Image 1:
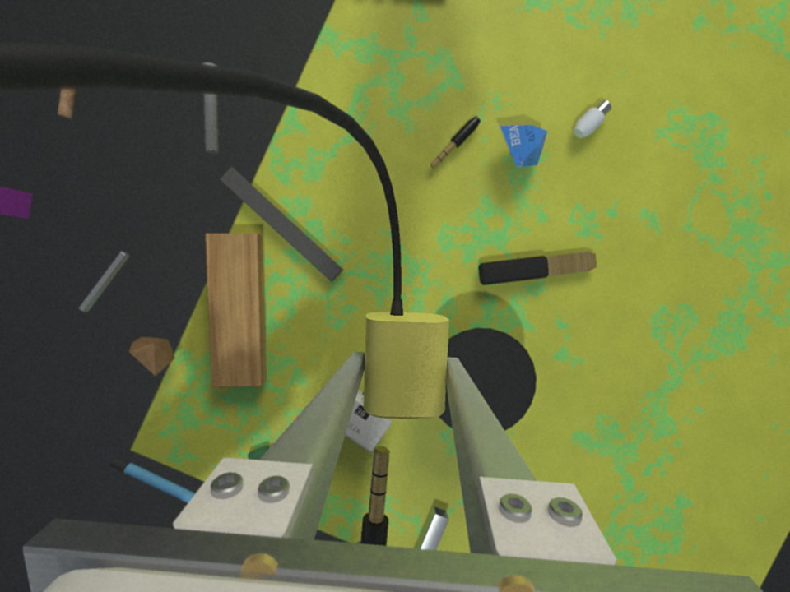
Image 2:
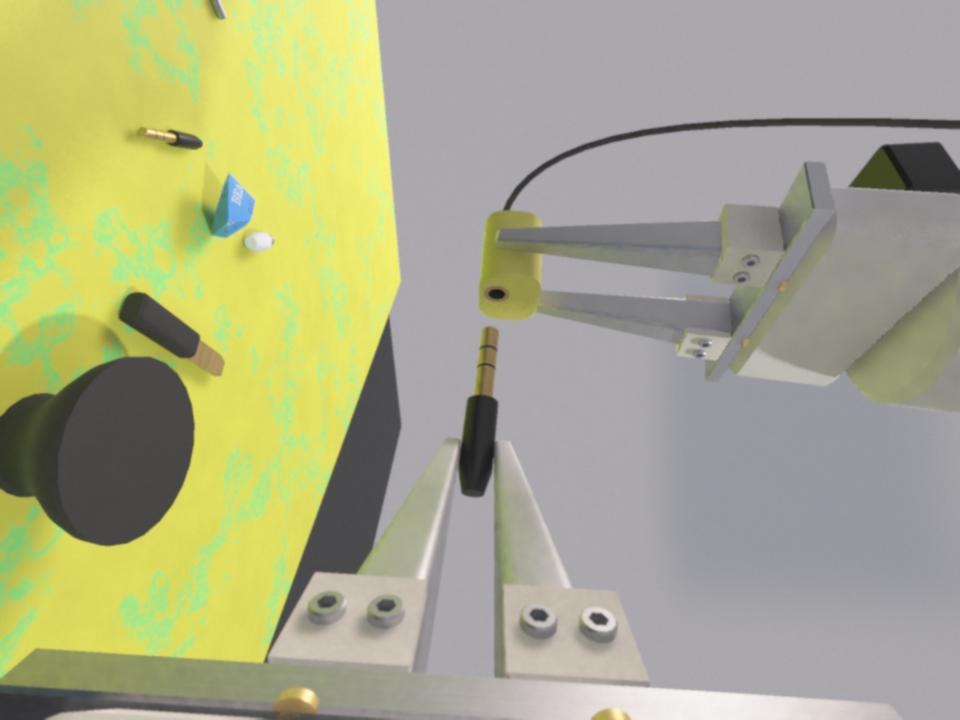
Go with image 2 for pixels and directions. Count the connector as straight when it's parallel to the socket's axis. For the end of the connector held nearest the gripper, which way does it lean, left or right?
left
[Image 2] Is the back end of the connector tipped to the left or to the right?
left
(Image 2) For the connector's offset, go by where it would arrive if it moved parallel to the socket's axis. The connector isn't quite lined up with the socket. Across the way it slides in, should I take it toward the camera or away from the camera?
away
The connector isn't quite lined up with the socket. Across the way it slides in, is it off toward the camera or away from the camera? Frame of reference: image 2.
toward
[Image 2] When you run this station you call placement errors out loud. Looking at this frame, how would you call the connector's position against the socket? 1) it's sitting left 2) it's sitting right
1
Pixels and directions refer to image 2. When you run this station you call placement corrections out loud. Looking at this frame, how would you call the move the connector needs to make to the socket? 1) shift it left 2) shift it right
2
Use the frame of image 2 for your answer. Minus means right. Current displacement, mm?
1.4 mm
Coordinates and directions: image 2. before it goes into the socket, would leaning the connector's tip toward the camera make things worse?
no
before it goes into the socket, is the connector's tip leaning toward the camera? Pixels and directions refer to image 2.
no
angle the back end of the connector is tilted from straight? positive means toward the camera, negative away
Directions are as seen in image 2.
+2.9°
